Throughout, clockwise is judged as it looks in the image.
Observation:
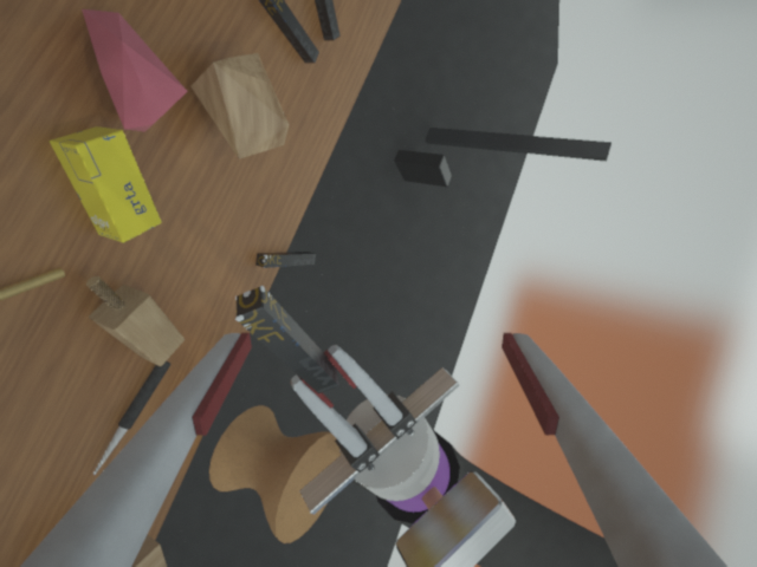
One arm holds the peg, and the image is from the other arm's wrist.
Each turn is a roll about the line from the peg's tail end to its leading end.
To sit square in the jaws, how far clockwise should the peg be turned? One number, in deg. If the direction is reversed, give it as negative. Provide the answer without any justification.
-23
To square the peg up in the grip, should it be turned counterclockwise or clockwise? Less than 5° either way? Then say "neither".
Counterclockwise
